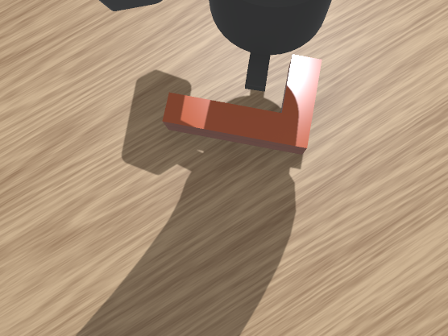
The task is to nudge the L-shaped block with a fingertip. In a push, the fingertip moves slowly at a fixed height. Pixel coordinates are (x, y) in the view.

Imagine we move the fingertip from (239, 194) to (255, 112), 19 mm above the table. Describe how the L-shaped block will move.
It slides along with almost no turn.
